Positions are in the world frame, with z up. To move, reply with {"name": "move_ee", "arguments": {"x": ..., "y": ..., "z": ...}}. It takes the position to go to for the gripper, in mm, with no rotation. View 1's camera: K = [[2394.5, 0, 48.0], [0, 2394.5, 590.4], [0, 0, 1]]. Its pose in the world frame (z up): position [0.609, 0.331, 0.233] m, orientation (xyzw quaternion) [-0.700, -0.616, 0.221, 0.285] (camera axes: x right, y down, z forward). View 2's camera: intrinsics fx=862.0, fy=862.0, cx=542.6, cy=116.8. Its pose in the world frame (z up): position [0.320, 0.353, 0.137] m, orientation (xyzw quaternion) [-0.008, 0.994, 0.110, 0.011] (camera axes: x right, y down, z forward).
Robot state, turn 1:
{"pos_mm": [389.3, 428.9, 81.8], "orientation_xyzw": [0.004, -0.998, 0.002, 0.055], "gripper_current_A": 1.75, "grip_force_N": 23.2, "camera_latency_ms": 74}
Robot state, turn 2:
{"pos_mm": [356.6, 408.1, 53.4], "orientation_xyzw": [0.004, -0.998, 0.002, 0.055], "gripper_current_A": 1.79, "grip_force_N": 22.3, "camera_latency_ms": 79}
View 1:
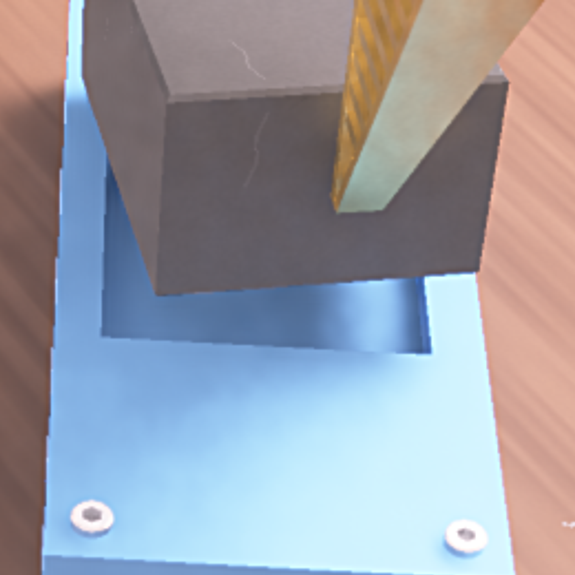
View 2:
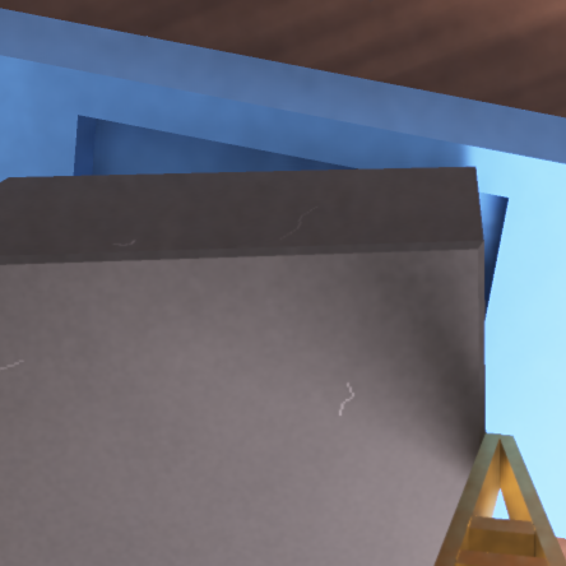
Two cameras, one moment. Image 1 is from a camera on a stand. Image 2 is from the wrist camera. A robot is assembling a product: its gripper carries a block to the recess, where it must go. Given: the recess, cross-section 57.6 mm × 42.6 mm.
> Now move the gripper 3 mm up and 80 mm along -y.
{"name": "move_ee", "arguments": {"x": 356.6, "y": 328.1, "z": 56.4}}
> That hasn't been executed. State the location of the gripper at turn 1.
[389.3, 428.9, 81.8]
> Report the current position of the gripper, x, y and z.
[356.6, 408.1, 53.4]
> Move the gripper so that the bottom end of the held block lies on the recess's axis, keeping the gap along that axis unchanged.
{"name": "move_ee", "arguments": {"x": 356.6, "y": 407.8, "z": 53.4}}
